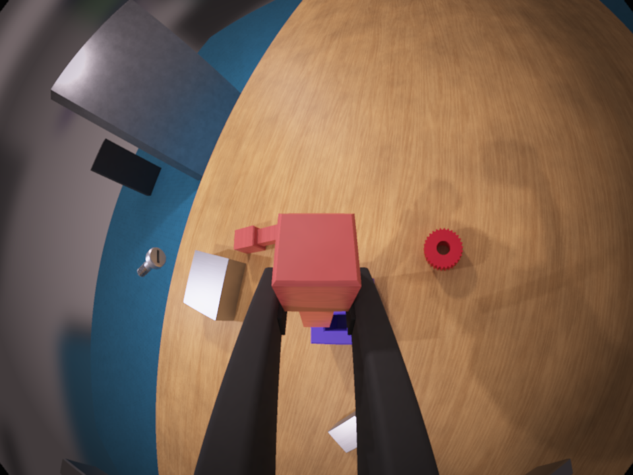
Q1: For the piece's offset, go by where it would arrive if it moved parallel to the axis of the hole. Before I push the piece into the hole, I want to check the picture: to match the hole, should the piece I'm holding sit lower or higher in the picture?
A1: lower
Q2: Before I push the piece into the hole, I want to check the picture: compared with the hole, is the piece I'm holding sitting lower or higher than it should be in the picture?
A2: higher
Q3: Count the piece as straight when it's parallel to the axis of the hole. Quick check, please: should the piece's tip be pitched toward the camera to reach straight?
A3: Yes
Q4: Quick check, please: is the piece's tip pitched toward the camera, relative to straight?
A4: No
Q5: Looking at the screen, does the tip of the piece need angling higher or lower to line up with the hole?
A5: Higher
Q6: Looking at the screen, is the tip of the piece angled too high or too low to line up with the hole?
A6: Too low
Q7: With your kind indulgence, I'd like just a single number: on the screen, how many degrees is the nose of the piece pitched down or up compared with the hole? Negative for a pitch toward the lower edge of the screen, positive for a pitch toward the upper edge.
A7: -11°
